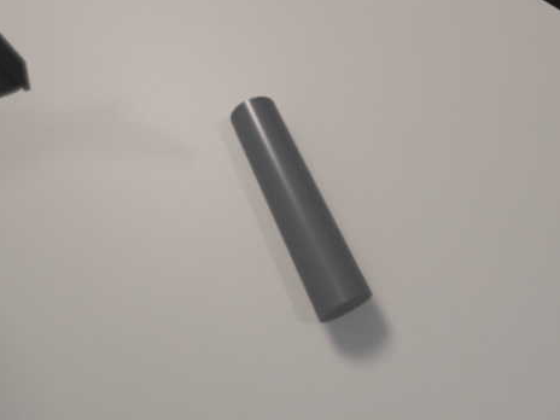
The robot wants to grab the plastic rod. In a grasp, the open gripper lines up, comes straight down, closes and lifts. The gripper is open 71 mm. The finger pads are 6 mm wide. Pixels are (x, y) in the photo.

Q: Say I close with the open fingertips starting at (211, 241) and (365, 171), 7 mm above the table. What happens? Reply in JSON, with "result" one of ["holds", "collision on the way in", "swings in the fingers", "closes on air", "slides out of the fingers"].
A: {"result": "holds"}
